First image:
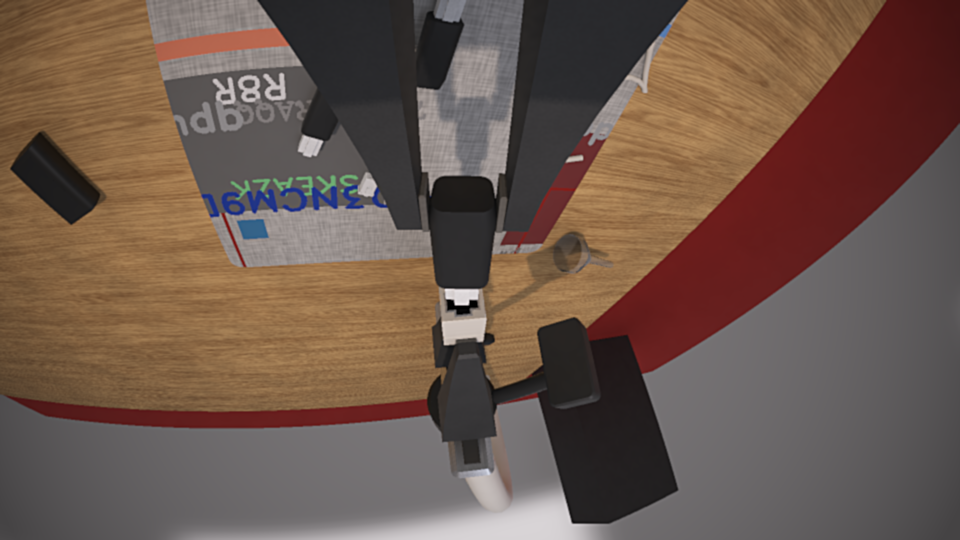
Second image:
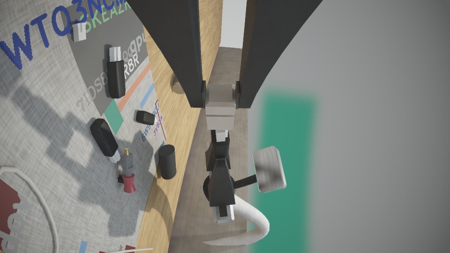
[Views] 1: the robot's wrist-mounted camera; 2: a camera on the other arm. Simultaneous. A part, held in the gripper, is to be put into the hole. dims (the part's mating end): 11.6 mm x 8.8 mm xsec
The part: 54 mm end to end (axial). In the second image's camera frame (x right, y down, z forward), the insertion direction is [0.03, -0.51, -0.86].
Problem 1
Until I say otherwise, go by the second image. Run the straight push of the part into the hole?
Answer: No. Twist the part 6° counterclockwise, as seen from its rear end. Then slide it straight in.

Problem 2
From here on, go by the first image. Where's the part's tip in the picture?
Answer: [461, 291]

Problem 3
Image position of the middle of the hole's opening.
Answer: [461, 301]

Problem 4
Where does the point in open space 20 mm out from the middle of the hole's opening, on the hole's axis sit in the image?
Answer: [462, 275]

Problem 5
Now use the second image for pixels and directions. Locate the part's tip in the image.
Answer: [220, 125]

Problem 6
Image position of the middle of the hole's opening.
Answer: [220, 119]

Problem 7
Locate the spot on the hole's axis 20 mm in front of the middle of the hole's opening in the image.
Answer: [220, 133]

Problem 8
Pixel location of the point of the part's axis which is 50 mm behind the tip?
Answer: [220, 151]

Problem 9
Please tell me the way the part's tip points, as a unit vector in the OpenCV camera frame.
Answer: [0.03, -0.50, -0.86]

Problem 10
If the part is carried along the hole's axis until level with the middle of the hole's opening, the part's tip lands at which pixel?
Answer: [220, 119]

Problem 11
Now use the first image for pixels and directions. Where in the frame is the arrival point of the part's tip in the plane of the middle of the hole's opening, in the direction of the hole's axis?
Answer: [461, 301]

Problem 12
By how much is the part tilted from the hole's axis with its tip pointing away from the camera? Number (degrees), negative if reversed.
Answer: 0
